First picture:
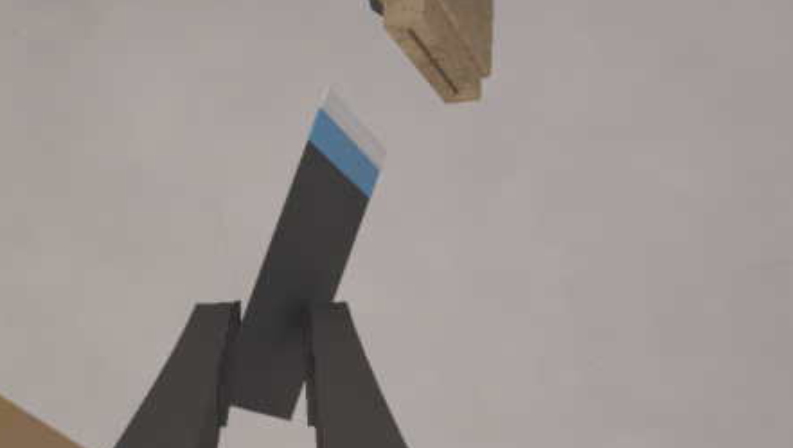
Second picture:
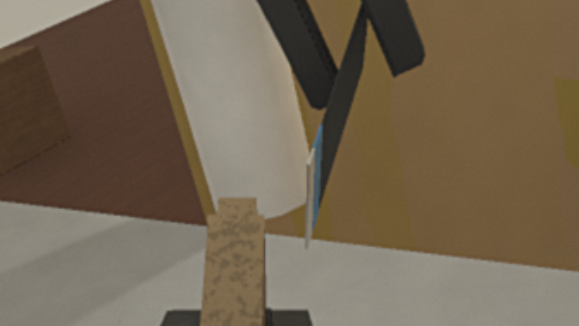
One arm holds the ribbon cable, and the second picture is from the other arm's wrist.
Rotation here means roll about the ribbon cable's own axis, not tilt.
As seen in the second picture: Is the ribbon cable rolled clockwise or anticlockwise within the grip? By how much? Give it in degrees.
Clockwise, 28°
